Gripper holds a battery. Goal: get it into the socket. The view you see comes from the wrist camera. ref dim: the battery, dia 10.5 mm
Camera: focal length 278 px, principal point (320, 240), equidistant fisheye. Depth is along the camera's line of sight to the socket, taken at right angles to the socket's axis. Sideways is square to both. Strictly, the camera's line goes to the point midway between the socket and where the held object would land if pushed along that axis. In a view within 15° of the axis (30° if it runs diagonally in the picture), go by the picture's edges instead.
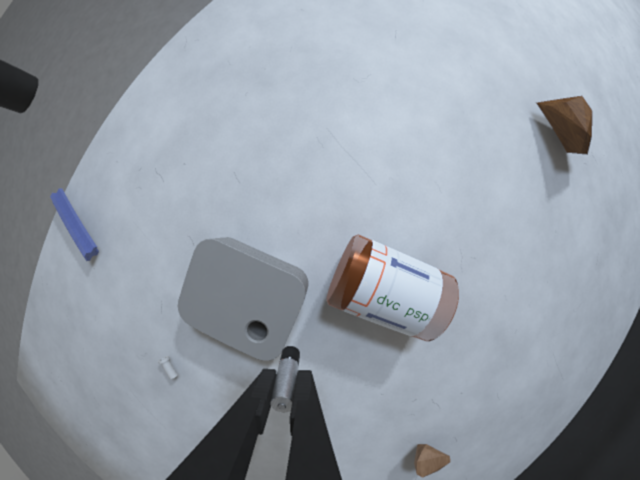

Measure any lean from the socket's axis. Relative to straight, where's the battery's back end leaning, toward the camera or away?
It's leaning away from the camera.

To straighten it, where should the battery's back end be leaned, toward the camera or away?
It should be leaned toward the camera.

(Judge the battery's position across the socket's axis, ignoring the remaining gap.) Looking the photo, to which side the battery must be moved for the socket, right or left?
Left

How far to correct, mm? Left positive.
23.5 mm

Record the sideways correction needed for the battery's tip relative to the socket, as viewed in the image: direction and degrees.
Right, 4°
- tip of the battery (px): (291, 353)
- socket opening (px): (256, 331)
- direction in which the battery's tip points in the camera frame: [0.00, -0.16, 0.99]
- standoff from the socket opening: 11.6 mm
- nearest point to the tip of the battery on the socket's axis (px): (252, 338)
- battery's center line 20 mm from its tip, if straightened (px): (286, 369)
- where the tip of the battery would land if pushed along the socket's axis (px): (293, 345)
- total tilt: 7°
